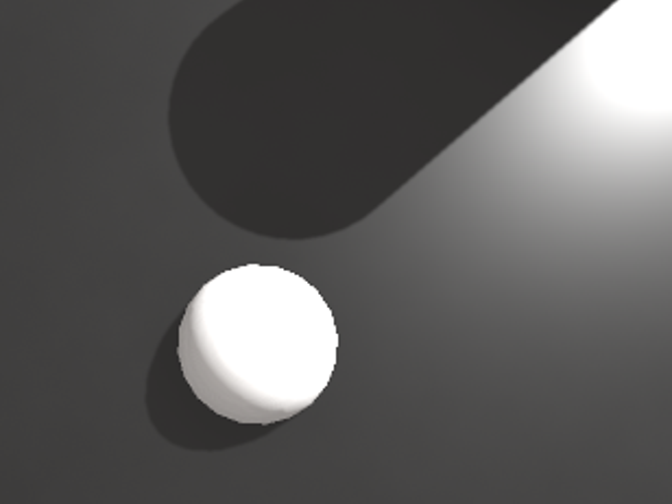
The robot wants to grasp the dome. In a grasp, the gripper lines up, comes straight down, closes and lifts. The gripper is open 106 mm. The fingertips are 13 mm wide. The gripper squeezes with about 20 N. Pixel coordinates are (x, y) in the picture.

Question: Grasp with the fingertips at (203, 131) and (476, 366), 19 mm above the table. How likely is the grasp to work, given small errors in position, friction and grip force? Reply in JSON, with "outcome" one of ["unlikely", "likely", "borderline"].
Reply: {"outcome": "unlikely"}
